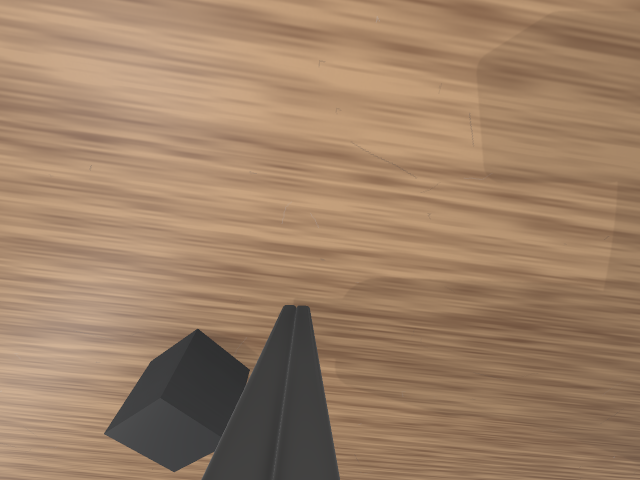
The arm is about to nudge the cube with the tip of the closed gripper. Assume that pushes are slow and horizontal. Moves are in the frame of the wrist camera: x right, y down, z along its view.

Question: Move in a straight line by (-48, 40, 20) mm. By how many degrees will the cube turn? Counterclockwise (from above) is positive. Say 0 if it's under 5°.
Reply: -34

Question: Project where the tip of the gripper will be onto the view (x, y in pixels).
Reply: (201, 383)
